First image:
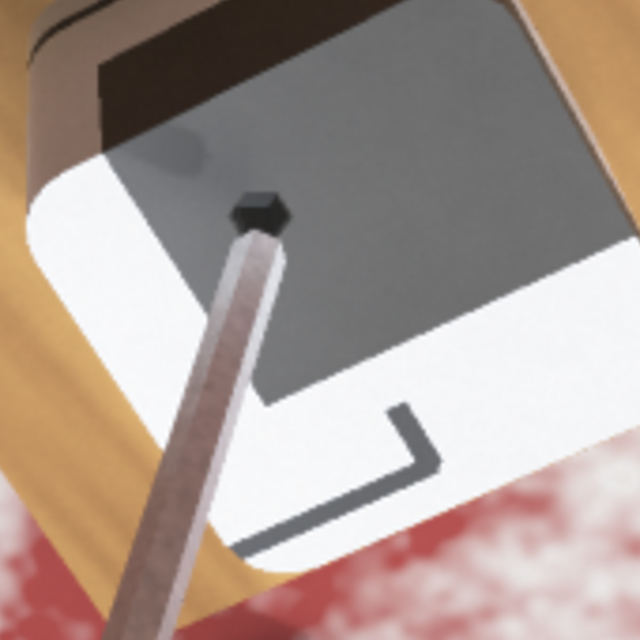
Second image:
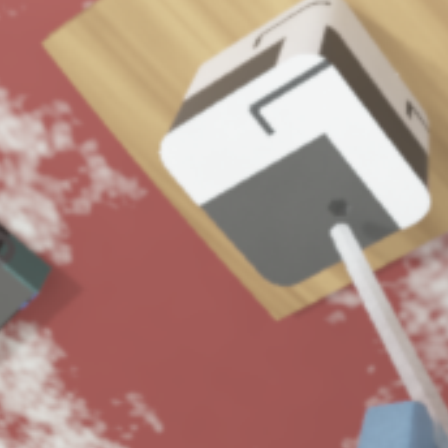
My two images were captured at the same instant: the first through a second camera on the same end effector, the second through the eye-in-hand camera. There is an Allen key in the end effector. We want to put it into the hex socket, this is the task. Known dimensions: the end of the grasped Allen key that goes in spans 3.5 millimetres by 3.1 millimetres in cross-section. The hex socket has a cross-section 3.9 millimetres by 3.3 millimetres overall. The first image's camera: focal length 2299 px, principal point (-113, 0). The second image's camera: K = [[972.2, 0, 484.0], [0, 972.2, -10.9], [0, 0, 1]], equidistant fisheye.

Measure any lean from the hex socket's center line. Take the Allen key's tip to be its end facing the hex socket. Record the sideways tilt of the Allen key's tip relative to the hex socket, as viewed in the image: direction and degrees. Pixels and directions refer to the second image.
Left, 14°

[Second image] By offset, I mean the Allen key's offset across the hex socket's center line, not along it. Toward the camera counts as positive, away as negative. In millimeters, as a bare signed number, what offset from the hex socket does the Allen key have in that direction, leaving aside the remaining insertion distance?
-0.8

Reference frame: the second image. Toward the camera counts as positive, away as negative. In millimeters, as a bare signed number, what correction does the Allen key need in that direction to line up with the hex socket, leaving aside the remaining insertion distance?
0.8

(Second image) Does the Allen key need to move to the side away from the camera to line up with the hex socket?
No

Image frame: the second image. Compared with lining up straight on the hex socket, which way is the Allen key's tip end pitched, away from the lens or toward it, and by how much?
Away from the lens, 13°

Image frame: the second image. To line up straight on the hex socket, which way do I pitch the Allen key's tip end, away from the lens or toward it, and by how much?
Toward the lens, 13°

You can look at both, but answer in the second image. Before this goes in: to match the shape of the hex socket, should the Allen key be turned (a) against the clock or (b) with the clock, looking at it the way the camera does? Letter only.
a

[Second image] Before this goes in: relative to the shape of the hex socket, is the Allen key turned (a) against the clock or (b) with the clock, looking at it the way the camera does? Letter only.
b

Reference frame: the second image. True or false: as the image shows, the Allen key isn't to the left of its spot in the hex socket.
True

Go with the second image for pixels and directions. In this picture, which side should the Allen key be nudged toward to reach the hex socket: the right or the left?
It should be nudged toward the left.

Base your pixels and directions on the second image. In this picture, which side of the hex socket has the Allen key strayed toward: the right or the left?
It has strayed toward the right.
